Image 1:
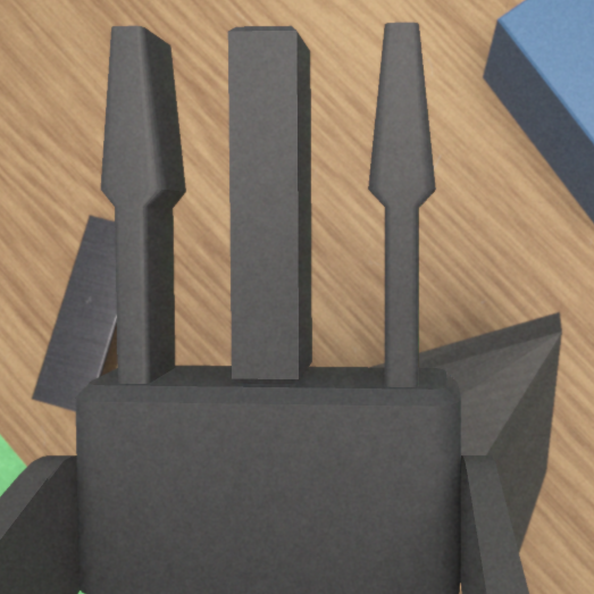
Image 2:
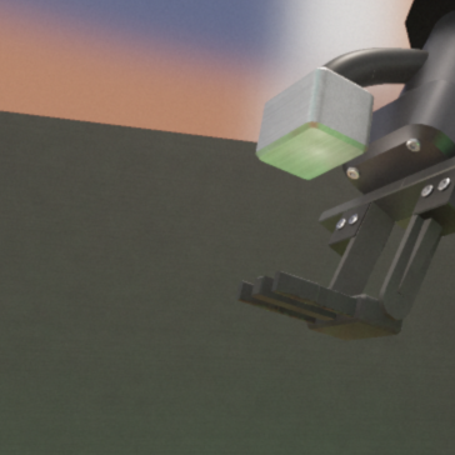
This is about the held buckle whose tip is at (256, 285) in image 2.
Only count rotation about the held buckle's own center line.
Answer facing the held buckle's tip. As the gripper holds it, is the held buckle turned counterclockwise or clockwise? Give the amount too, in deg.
2 deg clockwise

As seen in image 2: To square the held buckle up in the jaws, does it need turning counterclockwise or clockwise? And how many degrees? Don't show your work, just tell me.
2 deg counterclockwise

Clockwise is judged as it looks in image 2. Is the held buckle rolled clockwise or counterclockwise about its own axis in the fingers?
Clockwise
